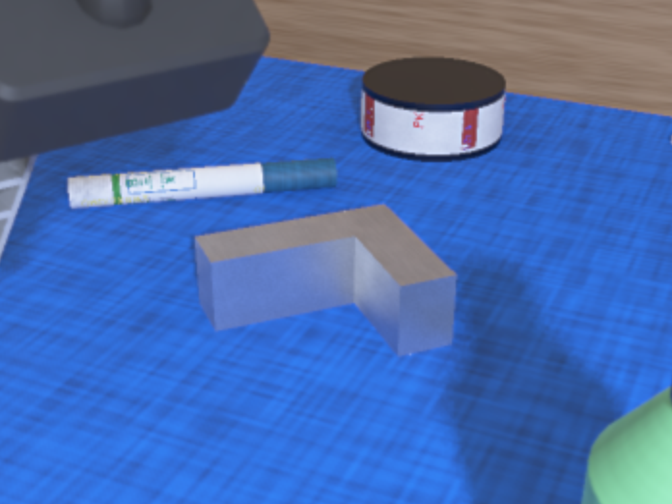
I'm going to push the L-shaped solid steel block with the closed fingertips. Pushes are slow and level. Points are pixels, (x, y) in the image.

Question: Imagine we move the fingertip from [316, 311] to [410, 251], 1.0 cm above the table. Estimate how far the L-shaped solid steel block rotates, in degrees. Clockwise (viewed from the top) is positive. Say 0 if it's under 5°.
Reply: -16
